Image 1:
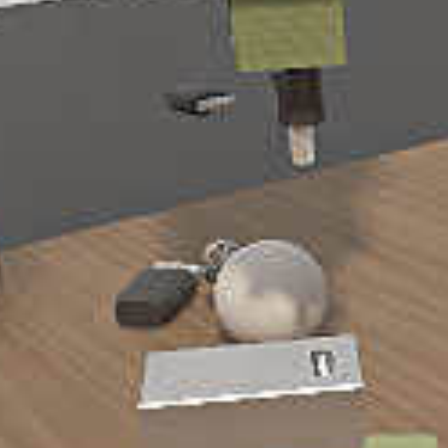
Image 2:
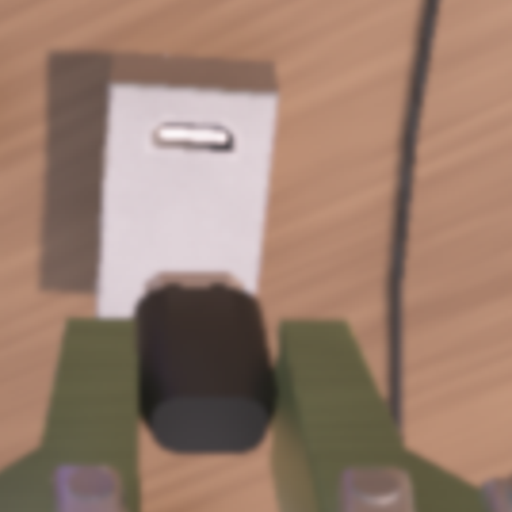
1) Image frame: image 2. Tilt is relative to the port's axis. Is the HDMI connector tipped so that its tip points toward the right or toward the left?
Its tip points toward the left.
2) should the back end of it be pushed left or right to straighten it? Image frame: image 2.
left
